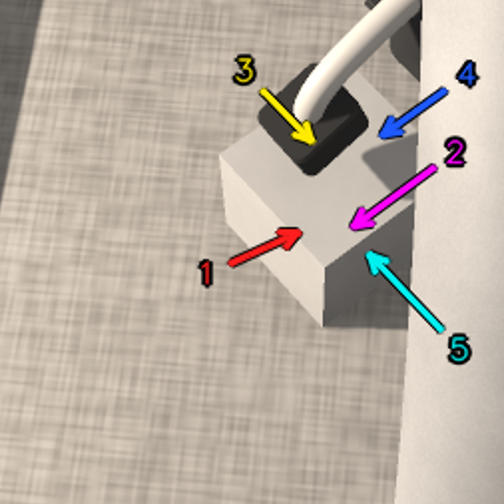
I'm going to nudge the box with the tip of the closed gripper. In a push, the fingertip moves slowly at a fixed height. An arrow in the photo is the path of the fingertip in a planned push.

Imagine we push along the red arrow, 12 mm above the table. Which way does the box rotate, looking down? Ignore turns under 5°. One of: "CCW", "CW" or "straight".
straight
